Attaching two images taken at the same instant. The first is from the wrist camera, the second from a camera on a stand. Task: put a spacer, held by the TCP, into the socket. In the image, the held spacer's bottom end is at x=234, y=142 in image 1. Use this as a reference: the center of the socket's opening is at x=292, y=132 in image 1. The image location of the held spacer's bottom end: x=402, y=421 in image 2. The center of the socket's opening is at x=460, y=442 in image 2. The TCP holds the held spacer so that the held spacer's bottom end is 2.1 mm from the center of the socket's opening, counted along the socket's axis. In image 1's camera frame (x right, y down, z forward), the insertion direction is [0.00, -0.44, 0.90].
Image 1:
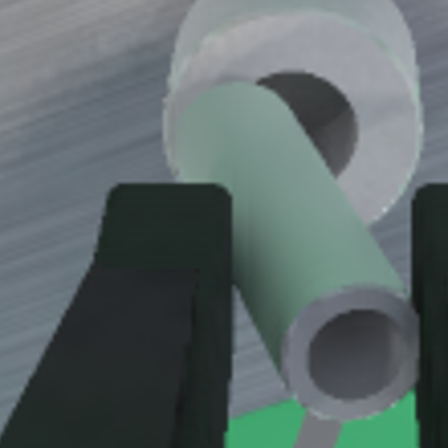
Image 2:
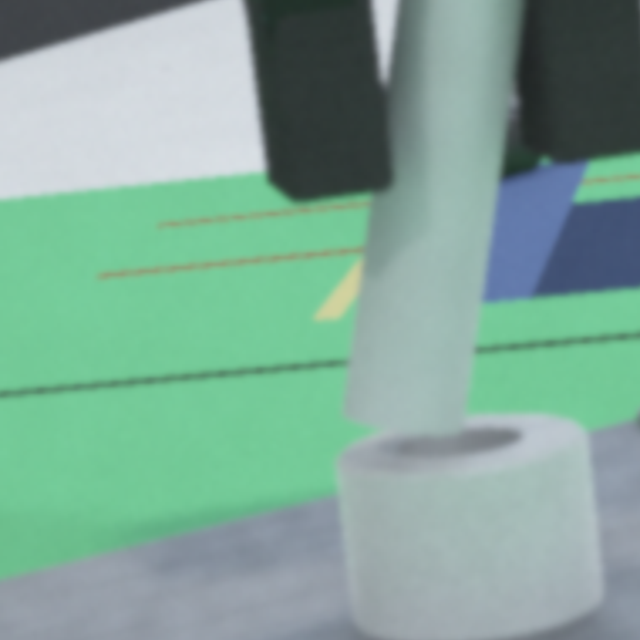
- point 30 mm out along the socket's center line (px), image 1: x=286, y=327
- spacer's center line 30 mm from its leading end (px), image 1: x=348, y=340
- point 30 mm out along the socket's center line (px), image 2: x=412, y=23
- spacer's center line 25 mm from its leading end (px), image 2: x=450, y=72
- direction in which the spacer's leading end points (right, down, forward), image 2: [-0.13, 0.97, 0.21]
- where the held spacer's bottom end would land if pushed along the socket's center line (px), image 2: x=405, y=450
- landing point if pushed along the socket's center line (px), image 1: x=236, y=130
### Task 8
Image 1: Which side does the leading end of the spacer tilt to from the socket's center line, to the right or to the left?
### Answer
left
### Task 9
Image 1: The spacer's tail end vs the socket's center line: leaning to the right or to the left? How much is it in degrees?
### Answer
right, 14 degrees
